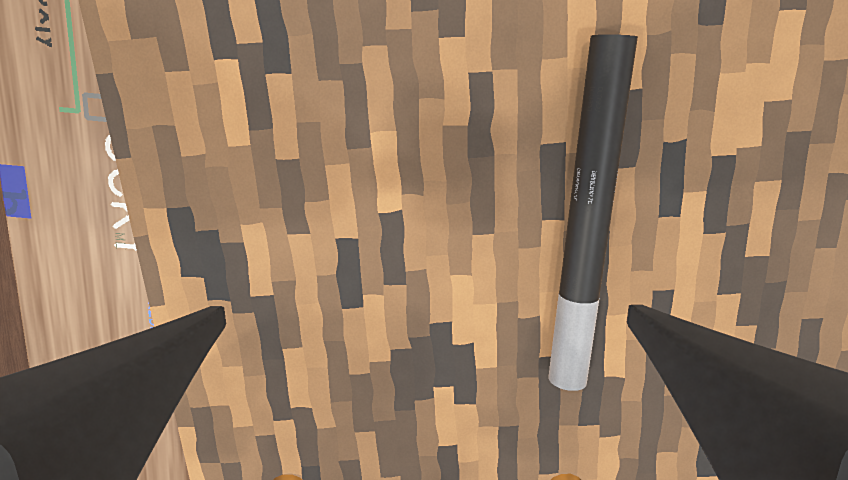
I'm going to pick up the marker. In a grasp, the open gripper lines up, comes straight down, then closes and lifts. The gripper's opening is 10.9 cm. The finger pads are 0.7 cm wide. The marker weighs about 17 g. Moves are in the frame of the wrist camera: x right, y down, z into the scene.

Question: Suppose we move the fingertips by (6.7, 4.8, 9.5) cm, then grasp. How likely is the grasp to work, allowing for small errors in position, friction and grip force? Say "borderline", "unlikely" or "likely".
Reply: unlikely
